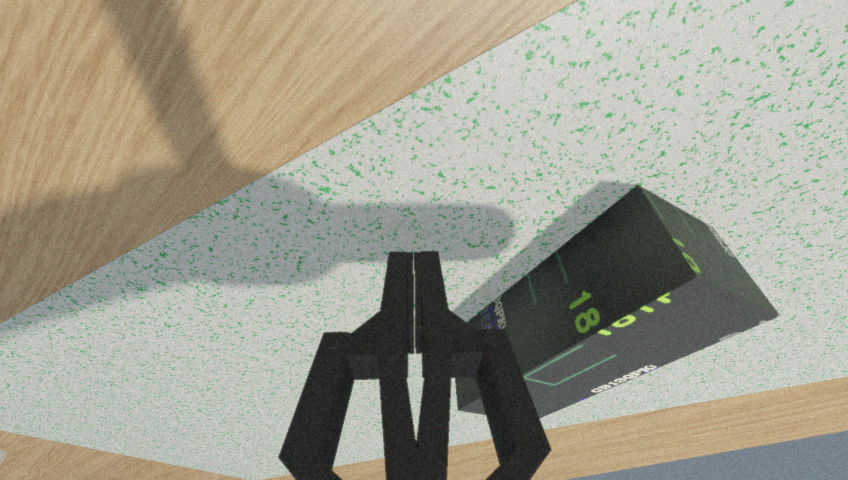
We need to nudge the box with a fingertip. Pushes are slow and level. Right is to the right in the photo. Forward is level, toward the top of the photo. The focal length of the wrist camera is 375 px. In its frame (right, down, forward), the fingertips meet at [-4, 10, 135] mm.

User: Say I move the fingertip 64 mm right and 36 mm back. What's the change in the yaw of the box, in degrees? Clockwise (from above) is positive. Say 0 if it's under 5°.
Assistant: 0

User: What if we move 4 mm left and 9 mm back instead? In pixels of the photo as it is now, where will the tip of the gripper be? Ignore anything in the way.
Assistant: [403, 282]

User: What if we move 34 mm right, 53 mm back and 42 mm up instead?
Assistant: [504, 433]
